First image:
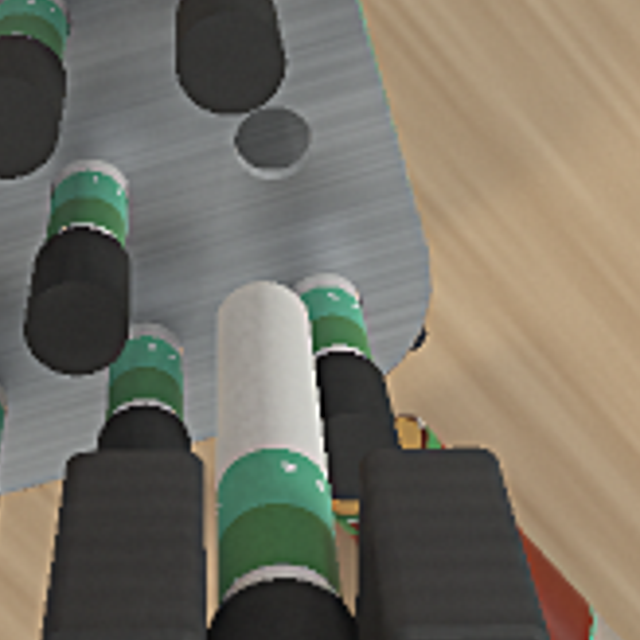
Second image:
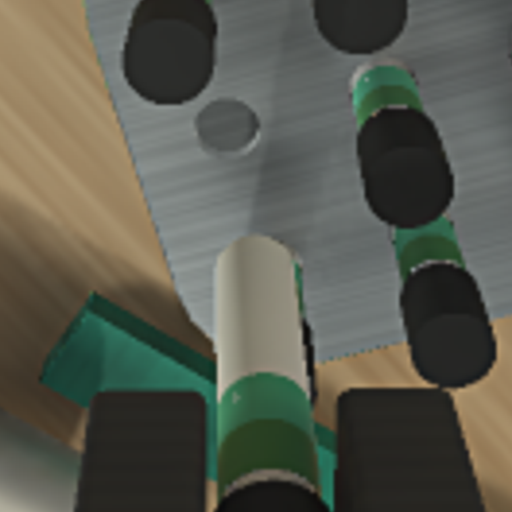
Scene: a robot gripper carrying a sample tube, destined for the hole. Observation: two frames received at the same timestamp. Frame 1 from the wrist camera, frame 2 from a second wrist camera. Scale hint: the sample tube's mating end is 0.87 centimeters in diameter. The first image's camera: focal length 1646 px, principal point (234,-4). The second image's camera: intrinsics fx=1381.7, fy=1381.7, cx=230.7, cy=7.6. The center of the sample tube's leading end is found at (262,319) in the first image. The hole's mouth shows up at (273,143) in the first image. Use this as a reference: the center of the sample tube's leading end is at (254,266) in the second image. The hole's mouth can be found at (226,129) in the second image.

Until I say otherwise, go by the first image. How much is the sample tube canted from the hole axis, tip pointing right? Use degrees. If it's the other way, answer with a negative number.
1
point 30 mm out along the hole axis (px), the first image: (292,259)
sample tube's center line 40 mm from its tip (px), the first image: (279,597)
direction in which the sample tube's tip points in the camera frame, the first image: [-0.01, -0.30, 0.95]
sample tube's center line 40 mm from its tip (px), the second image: (269,497)
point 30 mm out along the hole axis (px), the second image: (223,227)
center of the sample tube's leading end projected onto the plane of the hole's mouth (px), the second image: (252,125)
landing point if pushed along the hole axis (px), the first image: (242,149)
